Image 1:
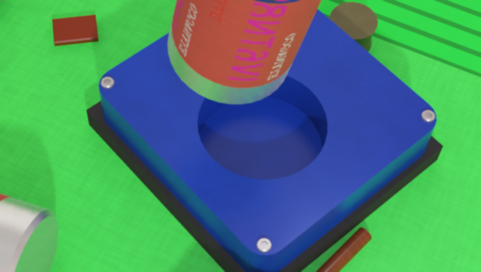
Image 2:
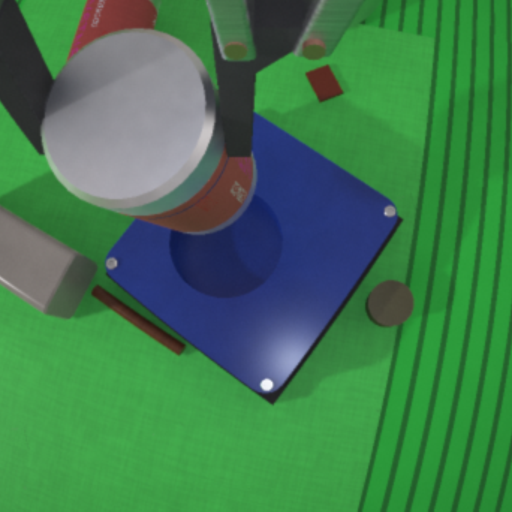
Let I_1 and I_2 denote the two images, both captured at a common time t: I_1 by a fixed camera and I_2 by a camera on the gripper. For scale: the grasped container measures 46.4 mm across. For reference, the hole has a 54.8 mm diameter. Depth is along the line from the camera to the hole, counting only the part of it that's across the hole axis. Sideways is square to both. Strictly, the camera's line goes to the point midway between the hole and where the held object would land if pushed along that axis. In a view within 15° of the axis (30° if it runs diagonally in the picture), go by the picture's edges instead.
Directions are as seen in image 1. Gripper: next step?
Tilt the grasped container's upper end 9.4° left and 4.1° farther from the camera, pivoting on its leading end. Shift the grasped container 15.5 mm right. Then push it straight in.
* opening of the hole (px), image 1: (262, 123)
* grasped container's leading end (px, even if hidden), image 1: (228, 52)
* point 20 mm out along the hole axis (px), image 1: (265, 95)
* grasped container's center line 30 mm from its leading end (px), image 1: (244, 5)
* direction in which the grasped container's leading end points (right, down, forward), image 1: [-0.19, 0.46, 0.87]
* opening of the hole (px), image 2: (225, 241)
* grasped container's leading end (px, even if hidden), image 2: (199, 177)
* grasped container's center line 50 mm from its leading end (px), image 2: (165, 149)
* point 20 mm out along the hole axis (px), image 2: (219, 230)
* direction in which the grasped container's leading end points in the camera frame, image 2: [0.09, 0.22, 0.97]
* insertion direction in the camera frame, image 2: [0.04, 0.38, 0.92]
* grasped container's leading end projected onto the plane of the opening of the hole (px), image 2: (216, 211)
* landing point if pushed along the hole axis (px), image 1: (225, 124)

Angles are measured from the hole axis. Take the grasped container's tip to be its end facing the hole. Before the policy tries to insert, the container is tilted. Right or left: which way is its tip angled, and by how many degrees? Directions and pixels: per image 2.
Right, 6.9 degrees
